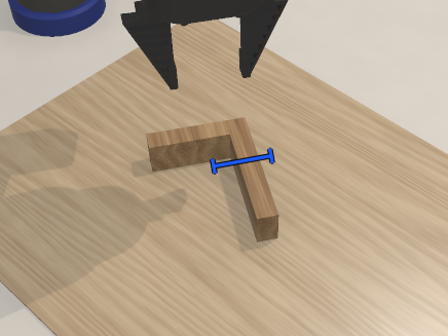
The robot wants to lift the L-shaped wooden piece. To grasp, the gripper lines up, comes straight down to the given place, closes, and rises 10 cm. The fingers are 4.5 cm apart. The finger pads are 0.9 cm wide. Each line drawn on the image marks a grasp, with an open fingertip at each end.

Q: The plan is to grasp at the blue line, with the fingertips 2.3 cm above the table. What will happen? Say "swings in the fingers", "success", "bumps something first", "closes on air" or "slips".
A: success
